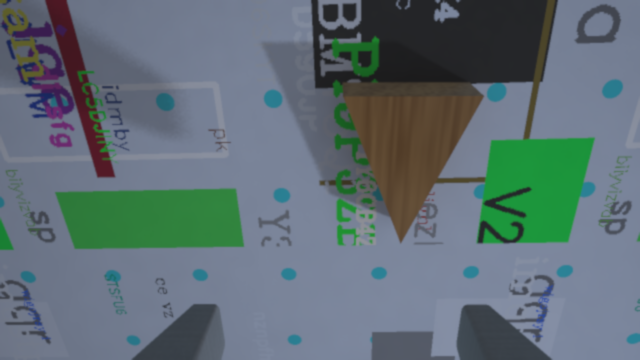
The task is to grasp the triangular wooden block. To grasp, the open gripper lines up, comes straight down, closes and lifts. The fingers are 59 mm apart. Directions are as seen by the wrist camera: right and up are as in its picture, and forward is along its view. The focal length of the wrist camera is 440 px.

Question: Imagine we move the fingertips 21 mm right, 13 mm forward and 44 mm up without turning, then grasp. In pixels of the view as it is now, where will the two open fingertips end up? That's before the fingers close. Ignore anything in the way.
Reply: (306, 153) and (520, 151)

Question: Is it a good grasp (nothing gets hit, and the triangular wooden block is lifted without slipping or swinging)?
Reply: No.

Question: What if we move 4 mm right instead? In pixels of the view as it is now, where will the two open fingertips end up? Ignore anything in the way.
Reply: (236, 325) and (473, 326)

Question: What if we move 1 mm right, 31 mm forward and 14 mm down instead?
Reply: (245, 334) and (429, 335)
